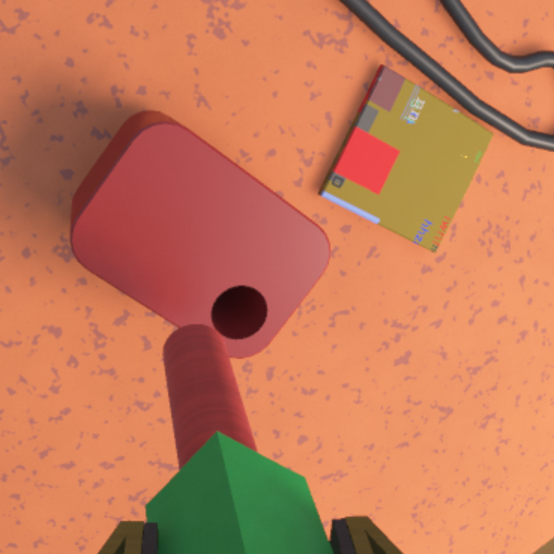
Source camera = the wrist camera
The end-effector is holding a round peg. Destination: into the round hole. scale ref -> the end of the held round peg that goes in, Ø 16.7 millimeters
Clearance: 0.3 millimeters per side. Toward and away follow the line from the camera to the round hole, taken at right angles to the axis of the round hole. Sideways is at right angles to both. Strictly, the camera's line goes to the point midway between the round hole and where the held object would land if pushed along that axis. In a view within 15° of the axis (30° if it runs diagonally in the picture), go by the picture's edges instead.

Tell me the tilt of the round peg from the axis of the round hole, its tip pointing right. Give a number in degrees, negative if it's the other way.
5.5
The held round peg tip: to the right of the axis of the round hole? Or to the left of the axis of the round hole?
left
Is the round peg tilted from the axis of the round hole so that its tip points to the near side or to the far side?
near side
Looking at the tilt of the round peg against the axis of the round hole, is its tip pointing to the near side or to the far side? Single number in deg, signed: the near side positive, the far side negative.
5.1
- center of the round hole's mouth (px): [239, 312]
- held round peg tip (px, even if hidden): [193, 347]
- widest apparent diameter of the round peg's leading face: 48 px
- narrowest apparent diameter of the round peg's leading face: 40 px
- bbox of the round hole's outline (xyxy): [210, 285, 267, 339]
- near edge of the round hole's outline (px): [227, 288]
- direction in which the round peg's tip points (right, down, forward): [-0.12, -0.38, 0.92]
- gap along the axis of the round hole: 20.6 mm
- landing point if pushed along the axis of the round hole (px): [181, 319]
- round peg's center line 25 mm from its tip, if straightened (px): [211, 391]
